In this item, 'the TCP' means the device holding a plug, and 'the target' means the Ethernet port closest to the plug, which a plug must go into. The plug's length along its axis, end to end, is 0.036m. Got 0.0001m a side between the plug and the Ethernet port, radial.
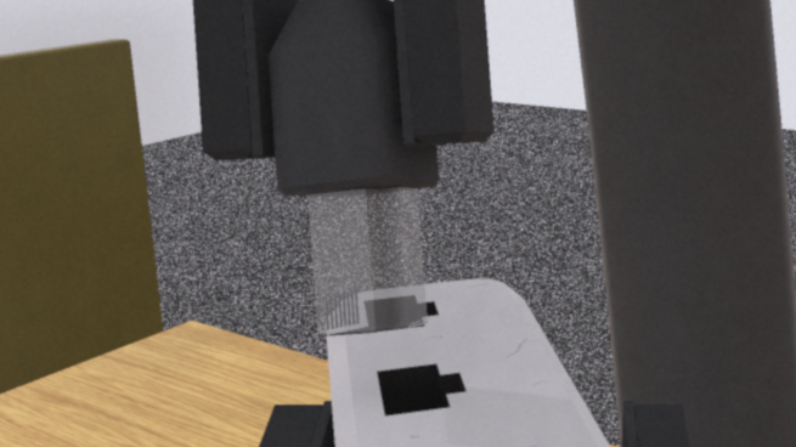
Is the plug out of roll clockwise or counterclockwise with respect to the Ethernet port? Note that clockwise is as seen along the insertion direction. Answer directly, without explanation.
clockwise
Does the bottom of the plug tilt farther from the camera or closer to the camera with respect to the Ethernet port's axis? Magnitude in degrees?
18 degrees closer
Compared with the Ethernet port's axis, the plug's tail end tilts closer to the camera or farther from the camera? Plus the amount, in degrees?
18 degrees farther
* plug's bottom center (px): (371, 329)
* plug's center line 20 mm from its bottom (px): (358, 145)
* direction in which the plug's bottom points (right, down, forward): [0.09, 0.99, -0.10]
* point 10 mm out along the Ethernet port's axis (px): (406, 302)
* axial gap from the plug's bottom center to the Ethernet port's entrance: 7.4 mm
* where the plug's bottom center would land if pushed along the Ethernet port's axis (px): (376, 393)
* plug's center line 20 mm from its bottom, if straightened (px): (357, 148)
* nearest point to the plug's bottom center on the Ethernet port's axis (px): (407, 325)
